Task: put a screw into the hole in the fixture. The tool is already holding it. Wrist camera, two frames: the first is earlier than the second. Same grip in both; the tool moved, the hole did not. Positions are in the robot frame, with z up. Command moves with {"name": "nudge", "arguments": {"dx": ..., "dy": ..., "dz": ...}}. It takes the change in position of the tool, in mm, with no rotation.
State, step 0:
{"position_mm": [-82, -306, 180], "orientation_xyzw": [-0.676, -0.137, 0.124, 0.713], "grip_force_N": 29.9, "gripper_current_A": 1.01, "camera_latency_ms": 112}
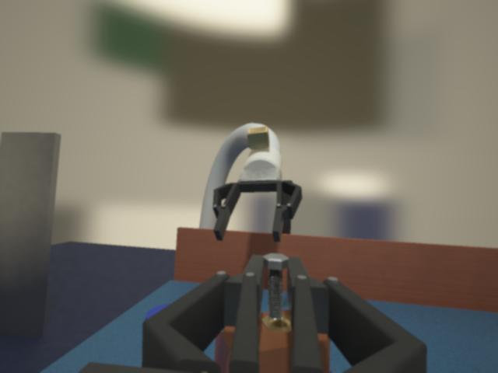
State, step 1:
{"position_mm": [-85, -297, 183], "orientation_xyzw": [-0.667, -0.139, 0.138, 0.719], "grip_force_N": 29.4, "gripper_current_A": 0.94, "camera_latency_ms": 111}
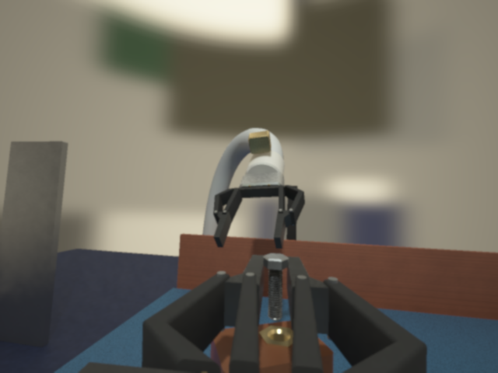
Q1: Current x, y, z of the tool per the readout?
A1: [-85, -297, 183]
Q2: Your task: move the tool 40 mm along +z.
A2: {"name": "nudge", "arguments": {"dx": 0, "dy": 0, "dz": 40}}
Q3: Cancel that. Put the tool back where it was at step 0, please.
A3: {"name": "nudge", "arguments": {"dx": 3, "dy": -9, "dz": -3}}
